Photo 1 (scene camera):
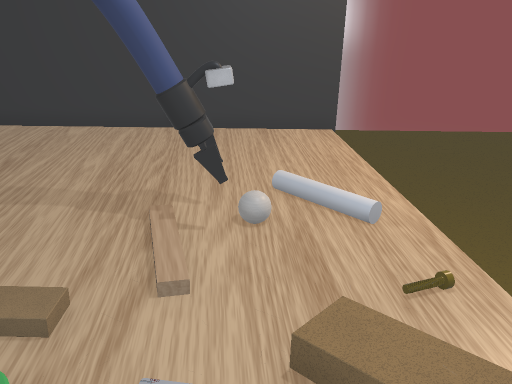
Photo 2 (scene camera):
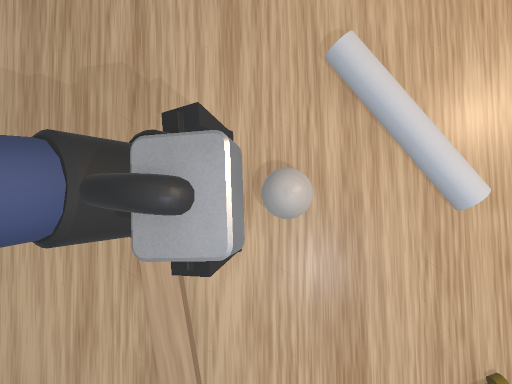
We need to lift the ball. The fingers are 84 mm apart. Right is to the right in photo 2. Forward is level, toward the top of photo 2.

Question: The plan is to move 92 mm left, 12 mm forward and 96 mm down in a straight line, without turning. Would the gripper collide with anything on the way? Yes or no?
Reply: Yes
